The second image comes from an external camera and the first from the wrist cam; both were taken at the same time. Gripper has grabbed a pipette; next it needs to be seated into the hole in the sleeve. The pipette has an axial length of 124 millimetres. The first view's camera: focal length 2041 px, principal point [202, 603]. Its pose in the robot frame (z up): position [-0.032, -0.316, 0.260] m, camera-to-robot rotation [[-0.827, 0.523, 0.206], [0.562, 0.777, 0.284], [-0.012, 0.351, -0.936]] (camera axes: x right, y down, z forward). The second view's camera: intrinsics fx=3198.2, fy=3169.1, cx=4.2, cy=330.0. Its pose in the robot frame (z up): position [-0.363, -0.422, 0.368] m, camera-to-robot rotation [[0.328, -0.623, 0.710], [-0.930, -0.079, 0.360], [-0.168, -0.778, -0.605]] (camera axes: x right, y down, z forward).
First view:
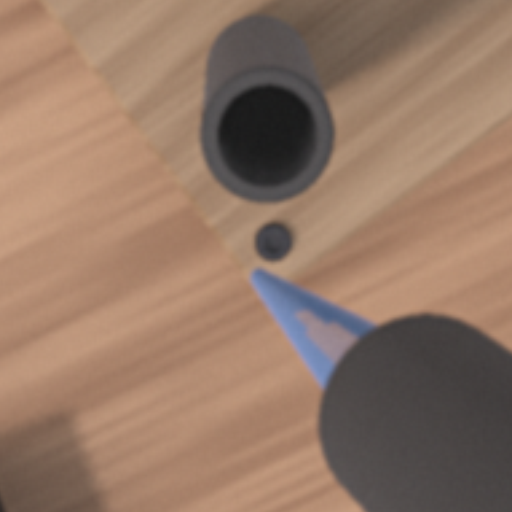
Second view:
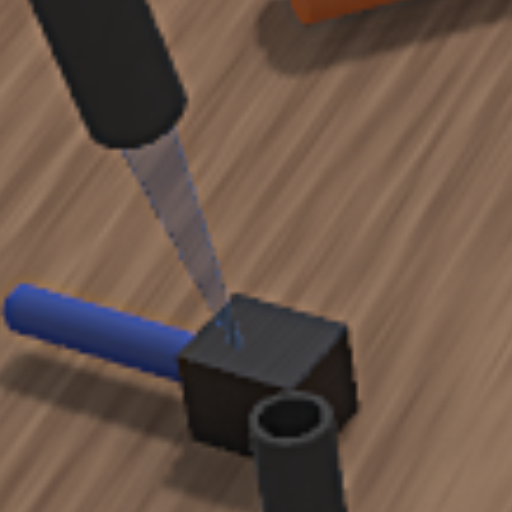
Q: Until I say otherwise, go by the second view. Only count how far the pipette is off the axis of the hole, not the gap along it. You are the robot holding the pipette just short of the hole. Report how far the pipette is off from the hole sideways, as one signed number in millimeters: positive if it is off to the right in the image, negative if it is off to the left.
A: -6 mm
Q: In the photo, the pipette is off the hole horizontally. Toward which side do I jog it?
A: The right side
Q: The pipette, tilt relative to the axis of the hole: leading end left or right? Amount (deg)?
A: Right, 9.9 degrees
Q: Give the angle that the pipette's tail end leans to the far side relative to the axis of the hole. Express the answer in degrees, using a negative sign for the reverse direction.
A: -7.1
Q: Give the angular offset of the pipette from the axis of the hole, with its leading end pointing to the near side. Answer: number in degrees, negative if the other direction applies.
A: -7.1
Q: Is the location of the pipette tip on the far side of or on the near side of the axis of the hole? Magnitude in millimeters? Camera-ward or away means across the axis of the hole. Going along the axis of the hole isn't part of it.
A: Far side, 10 mm
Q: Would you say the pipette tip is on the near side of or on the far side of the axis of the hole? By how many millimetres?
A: Far side, 10 mm
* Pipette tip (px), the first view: [259, 277]
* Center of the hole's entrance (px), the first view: [267, 136]
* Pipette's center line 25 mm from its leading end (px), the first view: [328, 337]
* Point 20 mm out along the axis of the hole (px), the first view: [271, 168]
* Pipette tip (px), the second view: [237, 346]
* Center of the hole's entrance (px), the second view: [290, 417]
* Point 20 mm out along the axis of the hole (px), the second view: [274, 312]
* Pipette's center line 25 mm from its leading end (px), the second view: [188, 233]
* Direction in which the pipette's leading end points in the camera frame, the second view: [0.33, 0.66, 0.68]
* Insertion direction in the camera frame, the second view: [0.17, 0.78, 0.61]
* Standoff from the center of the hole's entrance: 7 mm
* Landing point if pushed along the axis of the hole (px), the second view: [242, 380]
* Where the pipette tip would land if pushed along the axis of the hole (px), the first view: [258, 263]
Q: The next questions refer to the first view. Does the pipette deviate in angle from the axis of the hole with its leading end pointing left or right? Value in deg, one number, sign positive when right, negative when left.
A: -12.2
